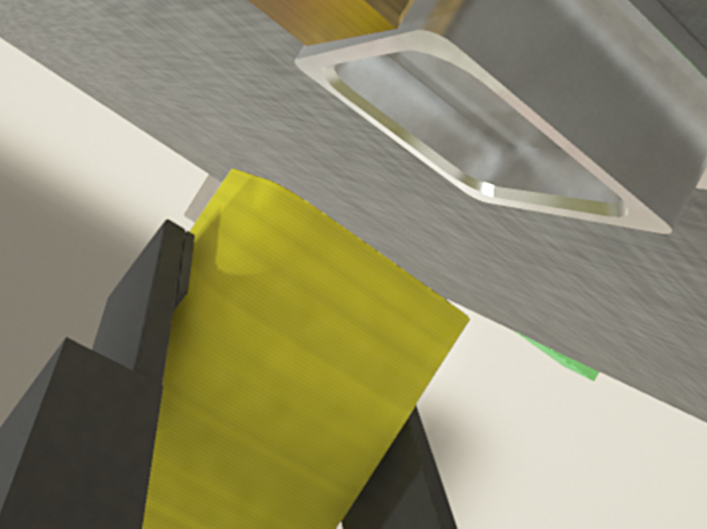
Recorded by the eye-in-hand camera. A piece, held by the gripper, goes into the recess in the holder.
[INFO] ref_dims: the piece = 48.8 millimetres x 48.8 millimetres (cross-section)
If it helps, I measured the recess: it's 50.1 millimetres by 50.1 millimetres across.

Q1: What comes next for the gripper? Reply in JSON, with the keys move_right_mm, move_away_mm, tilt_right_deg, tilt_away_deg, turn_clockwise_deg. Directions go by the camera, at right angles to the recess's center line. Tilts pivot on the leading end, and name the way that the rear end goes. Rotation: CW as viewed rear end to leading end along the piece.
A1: {"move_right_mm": 10.5, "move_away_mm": -8.4, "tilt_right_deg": 3, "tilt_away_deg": -1, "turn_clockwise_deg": 2}
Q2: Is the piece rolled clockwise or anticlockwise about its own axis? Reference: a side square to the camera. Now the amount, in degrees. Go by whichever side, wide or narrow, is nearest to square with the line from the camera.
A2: clockwise, 23 degrees
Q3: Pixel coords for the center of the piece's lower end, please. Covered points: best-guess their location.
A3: [342, 237]
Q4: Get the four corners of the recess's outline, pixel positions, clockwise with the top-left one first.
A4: [317, 74], [439, 53], [637, 216], [474, 191]
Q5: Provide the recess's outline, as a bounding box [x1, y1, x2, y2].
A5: [317, 53, 637, 216]
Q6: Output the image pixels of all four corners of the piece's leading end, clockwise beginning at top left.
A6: [225, 165], [283, 183], [486, 327], [380, 272]
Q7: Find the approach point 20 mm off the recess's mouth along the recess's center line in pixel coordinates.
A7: [410, 222]
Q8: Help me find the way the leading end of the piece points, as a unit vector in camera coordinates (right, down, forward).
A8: [0.56, -0.83, 0.06]
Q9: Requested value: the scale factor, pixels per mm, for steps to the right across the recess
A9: 5.0
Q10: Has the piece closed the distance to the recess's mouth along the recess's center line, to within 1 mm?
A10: no
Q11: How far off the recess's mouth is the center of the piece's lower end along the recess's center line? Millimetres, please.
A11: 28.8 mm
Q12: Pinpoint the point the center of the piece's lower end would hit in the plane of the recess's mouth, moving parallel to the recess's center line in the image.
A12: [410, 123]
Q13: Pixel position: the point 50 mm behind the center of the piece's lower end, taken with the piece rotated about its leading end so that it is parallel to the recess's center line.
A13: [217, 446]
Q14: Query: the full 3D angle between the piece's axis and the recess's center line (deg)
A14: 3 degrees
